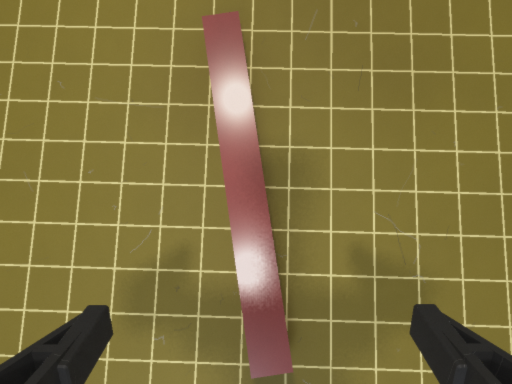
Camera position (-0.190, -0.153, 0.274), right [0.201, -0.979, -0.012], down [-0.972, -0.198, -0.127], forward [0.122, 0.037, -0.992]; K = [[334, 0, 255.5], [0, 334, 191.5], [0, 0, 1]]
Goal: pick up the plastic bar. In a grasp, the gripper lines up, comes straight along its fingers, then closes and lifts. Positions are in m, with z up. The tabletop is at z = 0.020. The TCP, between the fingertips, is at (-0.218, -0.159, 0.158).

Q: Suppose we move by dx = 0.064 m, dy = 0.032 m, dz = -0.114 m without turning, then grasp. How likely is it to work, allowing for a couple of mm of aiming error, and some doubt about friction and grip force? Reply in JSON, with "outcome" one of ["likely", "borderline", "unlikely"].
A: {"outcome": "likely"}
